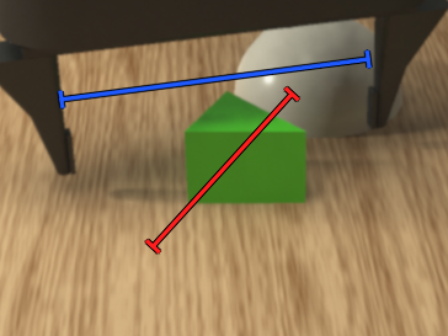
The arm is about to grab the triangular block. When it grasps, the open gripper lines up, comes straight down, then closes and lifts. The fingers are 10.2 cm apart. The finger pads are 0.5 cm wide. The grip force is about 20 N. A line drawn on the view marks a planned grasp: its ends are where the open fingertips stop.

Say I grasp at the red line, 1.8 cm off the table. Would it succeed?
Yes.
